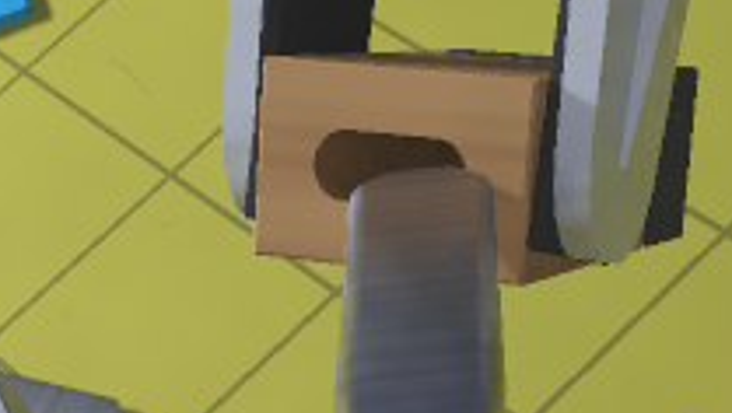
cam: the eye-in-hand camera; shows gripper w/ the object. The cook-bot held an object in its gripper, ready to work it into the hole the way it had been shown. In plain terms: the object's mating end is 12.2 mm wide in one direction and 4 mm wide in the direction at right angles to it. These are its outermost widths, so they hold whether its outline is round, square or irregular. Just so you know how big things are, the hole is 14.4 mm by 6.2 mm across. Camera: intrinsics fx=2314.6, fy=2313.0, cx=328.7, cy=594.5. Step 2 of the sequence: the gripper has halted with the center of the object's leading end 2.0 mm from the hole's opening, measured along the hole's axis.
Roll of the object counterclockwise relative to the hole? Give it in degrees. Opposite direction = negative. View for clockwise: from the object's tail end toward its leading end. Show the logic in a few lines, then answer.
Across its leading end, its midline runs from [379, 186] to [464, 176]
Matched to the hole, that would run from [378, 181] to [464, 182]
So it's rolled about 7° counterclockwise
So: 7
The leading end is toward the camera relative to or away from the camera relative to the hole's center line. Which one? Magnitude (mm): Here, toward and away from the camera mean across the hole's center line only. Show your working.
Leading end at [421, 181], hole at [389, 170]
Gap along the axis ≈ 2.0 mm
Pushed straight in, it lands at [430, 180]
Its miss has a component of 38.7 px toward the camera
Scale that way ≈ 10.75 px/mm
Offset = 38.7 / 10.75 = 3.6 mm
So: toward, 3.6 mm
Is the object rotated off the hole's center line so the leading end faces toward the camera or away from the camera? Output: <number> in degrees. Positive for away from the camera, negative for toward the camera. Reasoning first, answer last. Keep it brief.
Leading end at [421, 181]
30 mm back along its center line: [420, 333]
If it were straight, that would be at [269, 207]
The difference has a component of 109.8 px toward the camera
At about 12.34 px/mm, that's 109.8 / 12.34 = 8.9 mm
Its tail end leans asin(8.9 / 30) = 17° that way, so its leading end points away from the camera
So: 17
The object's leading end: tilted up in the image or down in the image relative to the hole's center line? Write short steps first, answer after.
Leading end at [421, 181]
30 mm back along its center line: [420, 333]
If it were straight, that would be at [269, 207]
The difference has a component of 147.9 px down in the image
At about 13.64 px/mm, that's 147.9 / 13.64 = 10.8 mm
Its tail end leans asin(10.8 / 30) = 21° that way, so its leading end points up in the image
So: up
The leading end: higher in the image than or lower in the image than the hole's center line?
lower
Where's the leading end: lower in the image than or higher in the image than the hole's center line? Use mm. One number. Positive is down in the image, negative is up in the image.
1.4
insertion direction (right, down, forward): [0.41, -0.22, 0.89]
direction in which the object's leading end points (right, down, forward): [0.04, -0.53, 0.85]
